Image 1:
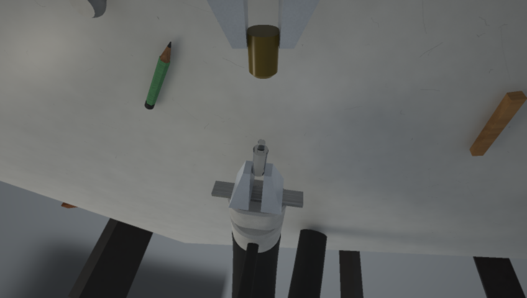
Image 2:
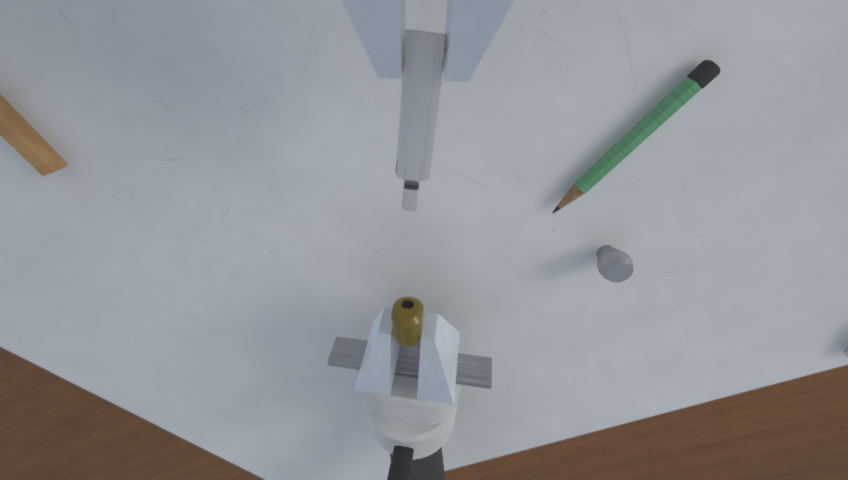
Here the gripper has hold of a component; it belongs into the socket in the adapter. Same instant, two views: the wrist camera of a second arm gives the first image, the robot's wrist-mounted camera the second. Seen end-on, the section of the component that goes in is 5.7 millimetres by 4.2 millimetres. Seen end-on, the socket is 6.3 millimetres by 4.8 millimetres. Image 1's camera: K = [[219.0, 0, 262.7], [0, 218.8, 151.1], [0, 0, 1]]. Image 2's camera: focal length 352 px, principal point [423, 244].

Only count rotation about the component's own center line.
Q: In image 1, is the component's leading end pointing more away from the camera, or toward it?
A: Toward
